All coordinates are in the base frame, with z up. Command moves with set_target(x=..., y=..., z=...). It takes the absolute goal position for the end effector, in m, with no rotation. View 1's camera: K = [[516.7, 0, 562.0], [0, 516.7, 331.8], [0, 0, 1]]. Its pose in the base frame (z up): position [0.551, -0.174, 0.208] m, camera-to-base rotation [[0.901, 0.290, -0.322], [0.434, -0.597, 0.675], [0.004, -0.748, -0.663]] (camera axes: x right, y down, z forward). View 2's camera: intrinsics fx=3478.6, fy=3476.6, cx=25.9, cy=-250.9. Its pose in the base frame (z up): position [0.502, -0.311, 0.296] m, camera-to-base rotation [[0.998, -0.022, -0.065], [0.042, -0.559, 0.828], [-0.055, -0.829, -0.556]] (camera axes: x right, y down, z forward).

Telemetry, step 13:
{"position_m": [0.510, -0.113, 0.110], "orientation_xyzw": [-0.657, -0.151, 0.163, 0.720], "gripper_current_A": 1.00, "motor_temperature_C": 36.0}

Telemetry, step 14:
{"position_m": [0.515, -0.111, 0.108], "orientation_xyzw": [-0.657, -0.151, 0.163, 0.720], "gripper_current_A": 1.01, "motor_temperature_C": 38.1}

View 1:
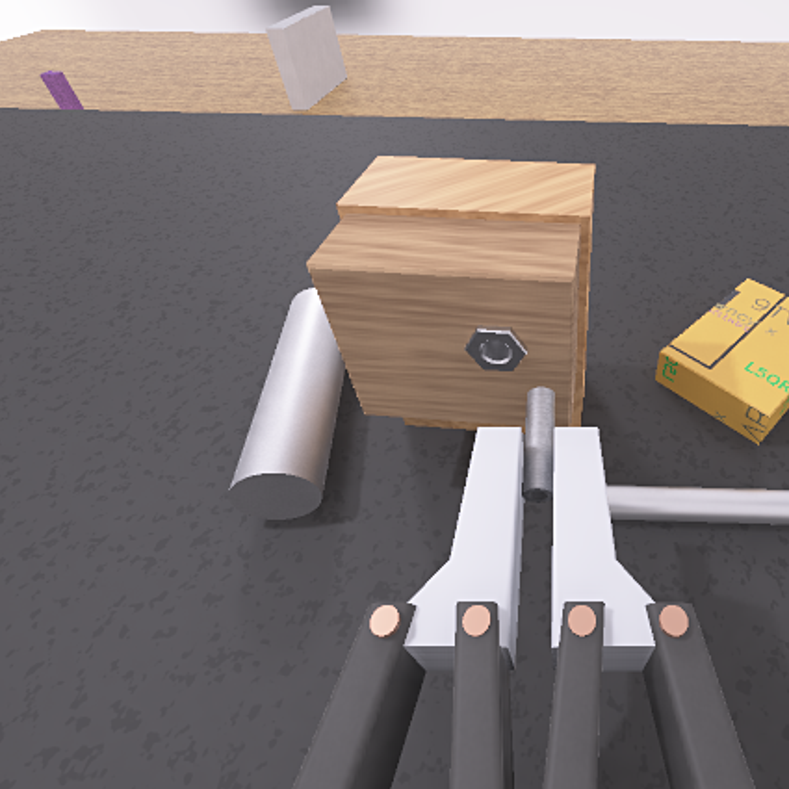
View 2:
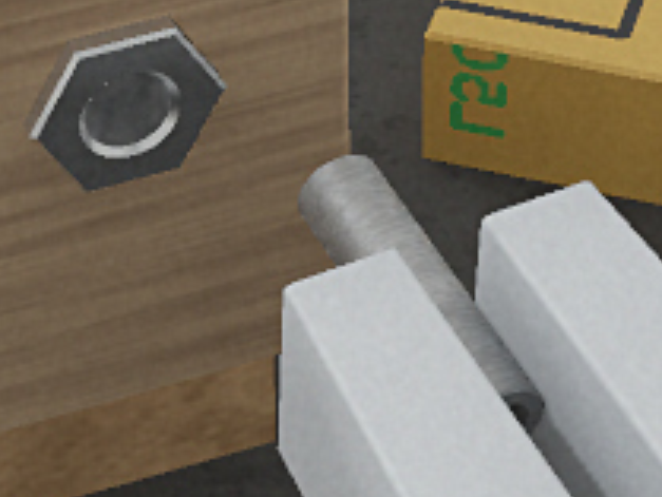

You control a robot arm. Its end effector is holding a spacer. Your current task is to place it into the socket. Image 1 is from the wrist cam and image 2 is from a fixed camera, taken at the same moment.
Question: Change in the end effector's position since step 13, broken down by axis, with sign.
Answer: [0.005, 0.002, -0.002]

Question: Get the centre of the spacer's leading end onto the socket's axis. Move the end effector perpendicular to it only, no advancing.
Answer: set_target(x=0.502, y=-0.116, z=0.111)

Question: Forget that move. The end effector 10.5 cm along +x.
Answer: set_target(x=0.620, y=-0.111, z=0.108)
